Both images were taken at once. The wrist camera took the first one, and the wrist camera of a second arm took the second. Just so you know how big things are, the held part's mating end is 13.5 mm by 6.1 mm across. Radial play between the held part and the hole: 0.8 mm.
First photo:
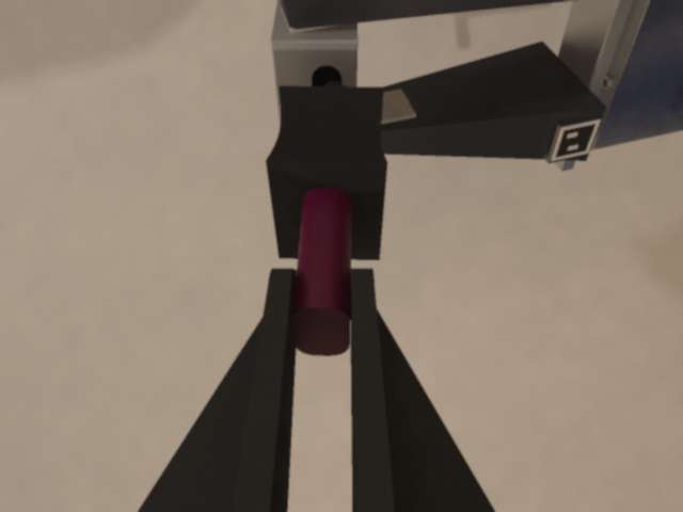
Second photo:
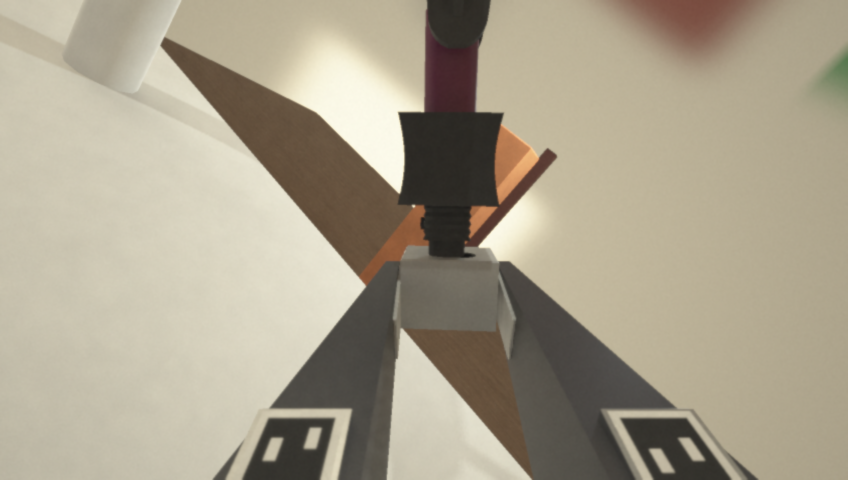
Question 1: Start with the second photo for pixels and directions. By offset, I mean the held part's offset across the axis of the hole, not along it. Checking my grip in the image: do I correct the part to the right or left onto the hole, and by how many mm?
Right, 3.0 mm
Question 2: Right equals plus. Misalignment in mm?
-3.0 mm
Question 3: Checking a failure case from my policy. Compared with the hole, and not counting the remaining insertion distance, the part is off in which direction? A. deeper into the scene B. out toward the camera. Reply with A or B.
B
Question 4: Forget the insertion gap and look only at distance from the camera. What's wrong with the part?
Too close to the camera.
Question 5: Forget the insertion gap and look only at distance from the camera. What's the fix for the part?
Move it away from the camera.
